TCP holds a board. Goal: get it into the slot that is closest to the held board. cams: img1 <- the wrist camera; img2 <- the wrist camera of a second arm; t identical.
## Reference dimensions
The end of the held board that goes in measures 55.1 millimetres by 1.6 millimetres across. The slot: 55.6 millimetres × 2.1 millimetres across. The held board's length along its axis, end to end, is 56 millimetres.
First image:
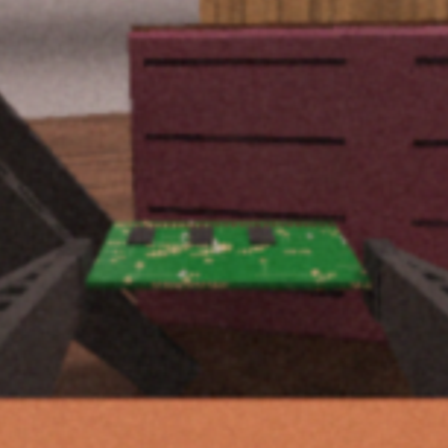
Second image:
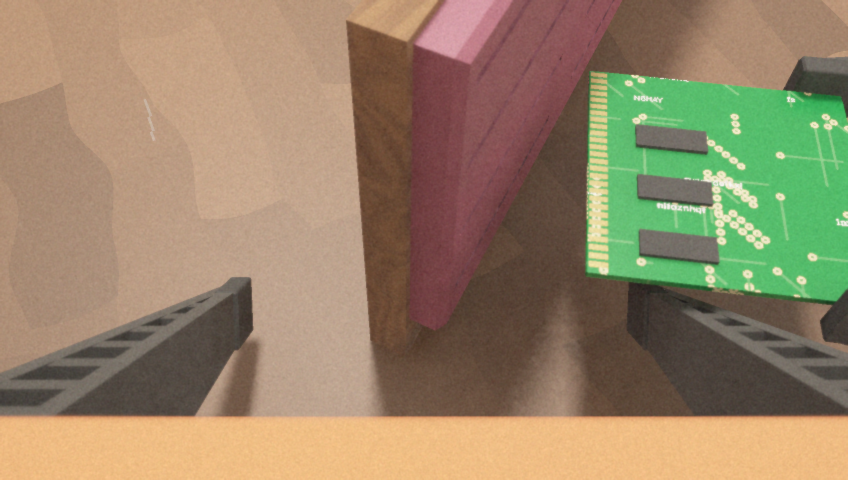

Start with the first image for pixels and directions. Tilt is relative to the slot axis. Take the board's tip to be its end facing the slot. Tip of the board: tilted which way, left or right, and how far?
19° to the left

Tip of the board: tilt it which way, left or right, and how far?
19° to the right

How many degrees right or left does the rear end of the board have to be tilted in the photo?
19° left.
